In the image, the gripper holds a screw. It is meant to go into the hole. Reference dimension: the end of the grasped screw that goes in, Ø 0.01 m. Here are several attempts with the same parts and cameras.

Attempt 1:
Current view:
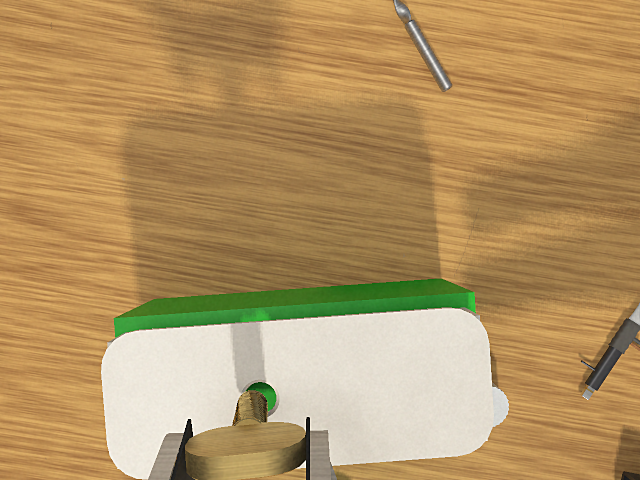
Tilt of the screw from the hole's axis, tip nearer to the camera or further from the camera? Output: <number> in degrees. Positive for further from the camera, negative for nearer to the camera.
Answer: 3
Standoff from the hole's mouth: 4.4 mm

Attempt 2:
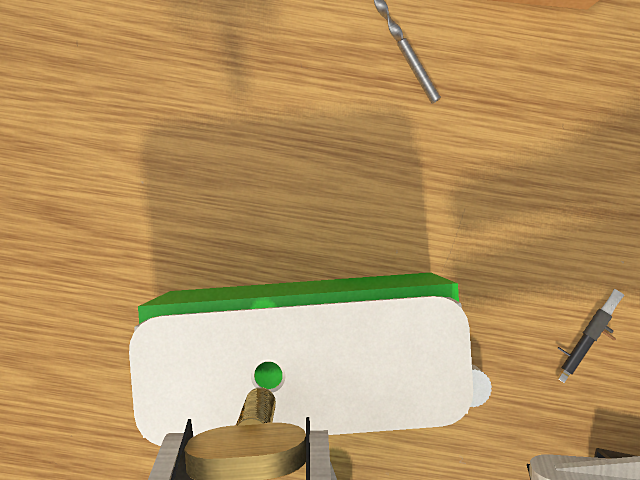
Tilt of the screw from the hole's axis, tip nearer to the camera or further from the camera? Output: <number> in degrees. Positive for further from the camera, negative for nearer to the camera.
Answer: 0
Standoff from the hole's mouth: 29.8 mm

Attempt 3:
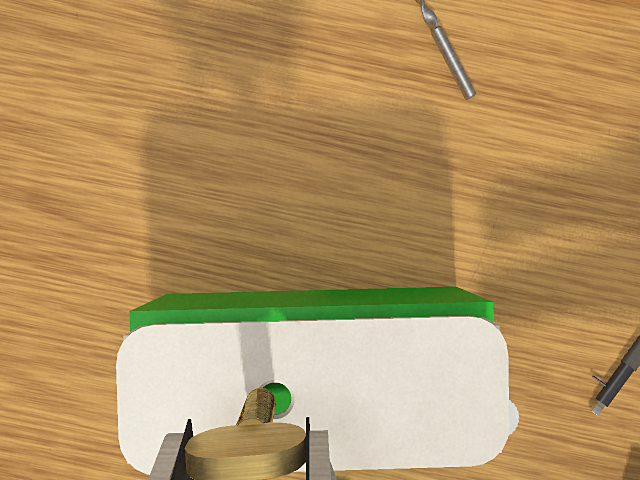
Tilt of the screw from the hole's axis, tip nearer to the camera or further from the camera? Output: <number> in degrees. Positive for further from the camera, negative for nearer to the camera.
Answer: 0
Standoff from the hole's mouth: 2.8 mm

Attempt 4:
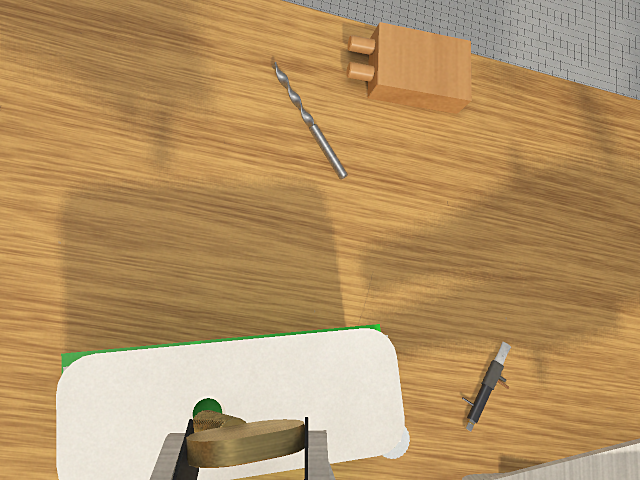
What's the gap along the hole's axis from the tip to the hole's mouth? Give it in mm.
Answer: Unclear when looking along the axis: about 27 to 49 mm. A side view would settle it.

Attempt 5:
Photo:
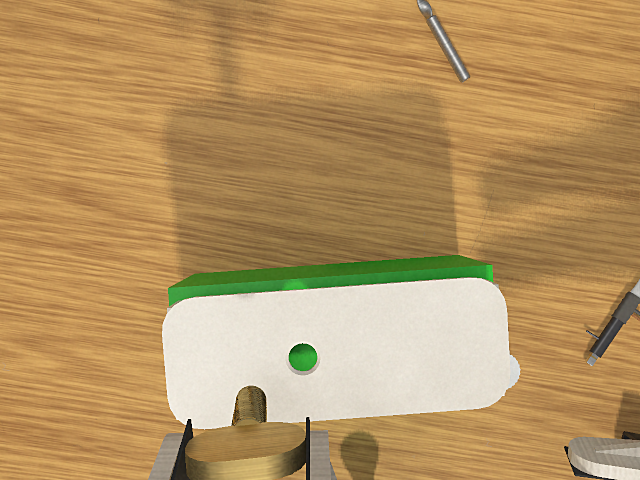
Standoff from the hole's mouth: 27.4 mm
